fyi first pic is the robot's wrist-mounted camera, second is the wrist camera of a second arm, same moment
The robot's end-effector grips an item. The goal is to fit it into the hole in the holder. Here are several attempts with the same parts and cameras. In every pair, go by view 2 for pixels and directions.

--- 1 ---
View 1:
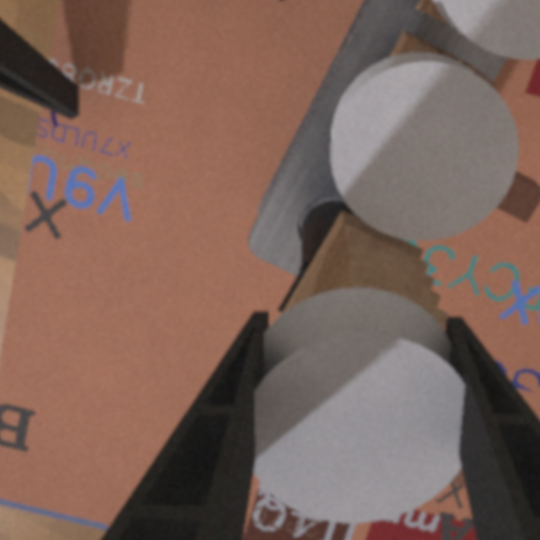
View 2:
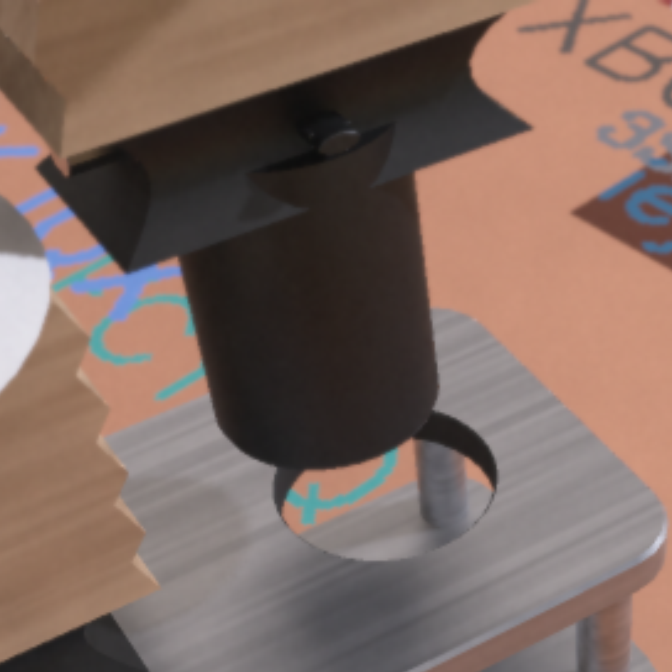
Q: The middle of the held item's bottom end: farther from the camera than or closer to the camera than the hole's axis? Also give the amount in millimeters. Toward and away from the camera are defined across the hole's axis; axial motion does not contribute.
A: closer, 3.0 mm
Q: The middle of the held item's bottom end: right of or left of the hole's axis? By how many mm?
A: left, 3.8 mm
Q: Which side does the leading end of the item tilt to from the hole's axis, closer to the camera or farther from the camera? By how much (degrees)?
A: closer, 5 degrees
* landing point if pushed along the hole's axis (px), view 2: (344, 509)

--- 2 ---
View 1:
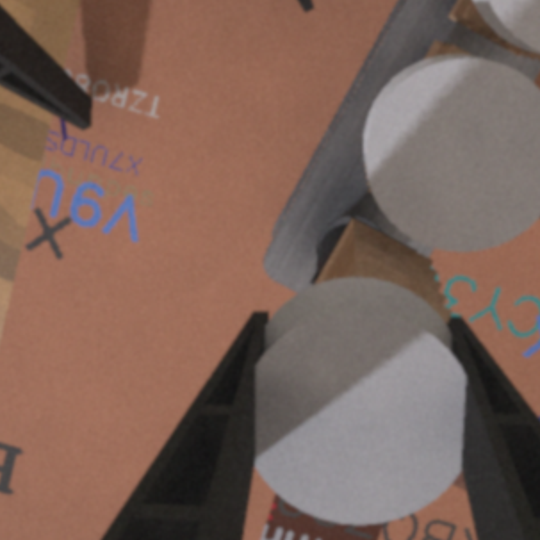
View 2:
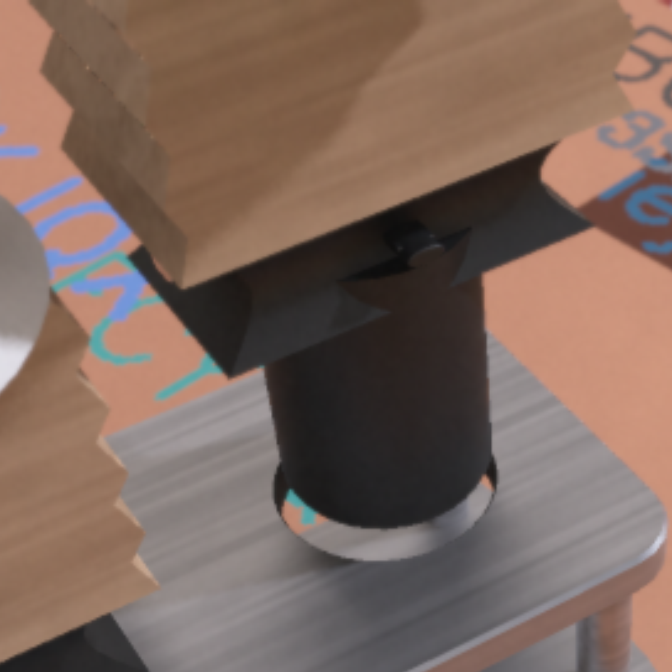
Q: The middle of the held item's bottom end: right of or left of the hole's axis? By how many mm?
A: right, 0.4 mm
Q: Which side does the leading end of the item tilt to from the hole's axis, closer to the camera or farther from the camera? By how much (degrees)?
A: 0 degrees
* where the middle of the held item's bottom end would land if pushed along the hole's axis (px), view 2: (390, 479)

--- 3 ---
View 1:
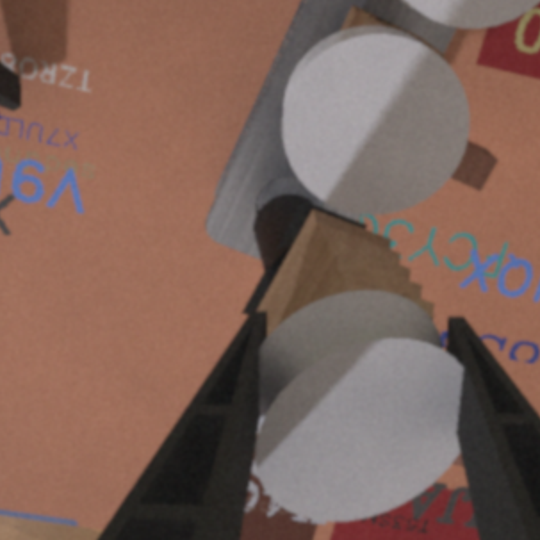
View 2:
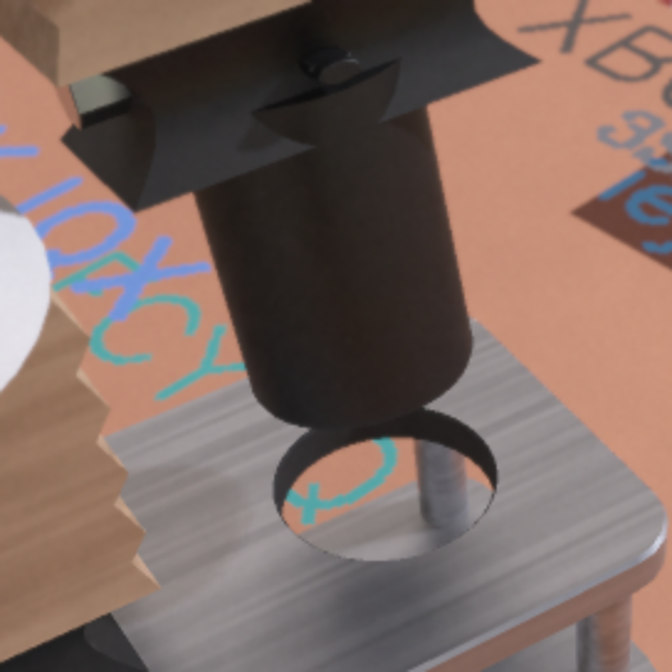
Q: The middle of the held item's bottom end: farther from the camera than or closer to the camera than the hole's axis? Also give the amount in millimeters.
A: closer, 1.7 mm
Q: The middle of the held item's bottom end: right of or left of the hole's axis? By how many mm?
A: left, 0.6 mm
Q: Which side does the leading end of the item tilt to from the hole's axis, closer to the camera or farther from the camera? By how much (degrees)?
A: closer, 11 degrees
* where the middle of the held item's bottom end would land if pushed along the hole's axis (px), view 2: (379, 494)

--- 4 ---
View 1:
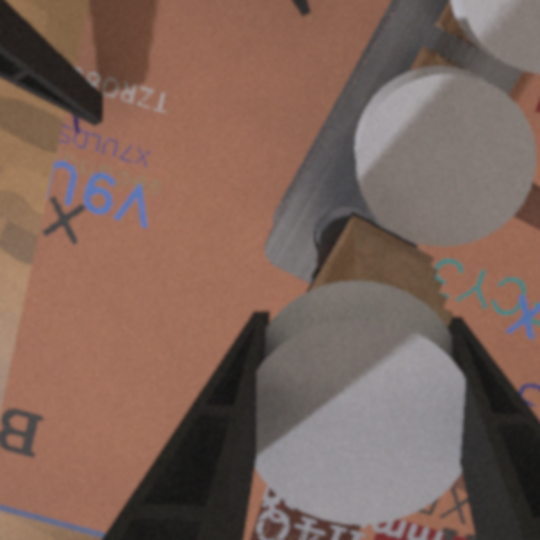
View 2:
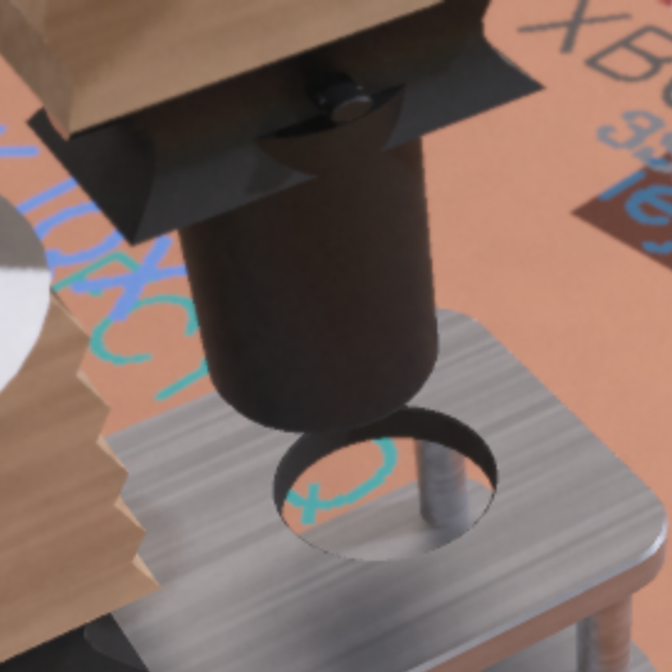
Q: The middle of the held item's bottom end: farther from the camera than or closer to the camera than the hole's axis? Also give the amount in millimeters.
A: closer, 2.8 mm
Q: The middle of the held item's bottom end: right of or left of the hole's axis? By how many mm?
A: left, 3.6 mm
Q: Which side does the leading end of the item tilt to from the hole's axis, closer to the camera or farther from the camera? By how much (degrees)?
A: 0 degrees
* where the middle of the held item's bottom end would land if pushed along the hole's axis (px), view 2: (346, 507)
